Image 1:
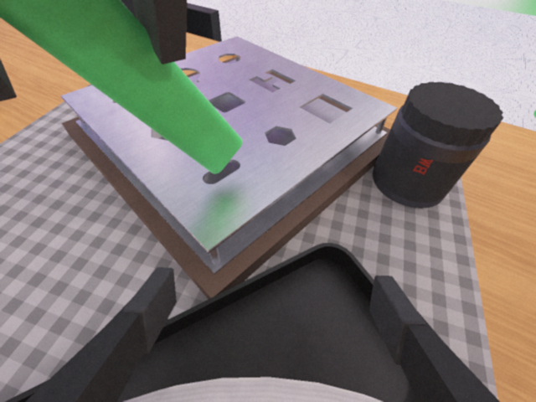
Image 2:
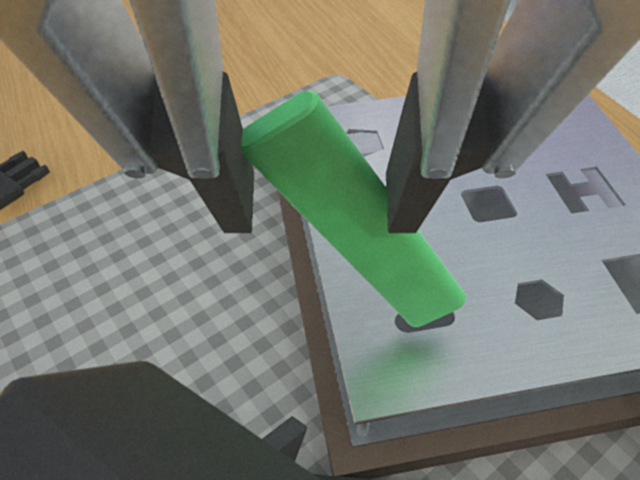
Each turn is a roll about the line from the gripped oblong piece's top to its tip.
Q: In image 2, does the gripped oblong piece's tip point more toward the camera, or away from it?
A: away

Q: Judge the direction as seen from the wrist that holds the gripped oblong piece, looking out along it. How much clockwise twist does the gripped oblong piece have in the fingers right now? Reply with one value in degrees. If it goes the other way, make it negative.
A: -11

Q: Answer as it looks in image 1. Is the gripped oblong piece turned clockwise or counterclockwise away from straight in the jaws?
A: counterclockwise

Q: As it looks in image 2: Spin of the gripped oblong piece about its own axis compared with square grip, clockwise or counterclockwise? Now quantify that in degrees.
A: counterclockwise, 11 degrees

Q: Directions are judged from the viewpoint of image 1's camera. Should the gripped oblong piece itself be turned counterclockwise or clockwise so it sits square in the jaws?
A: clockwise
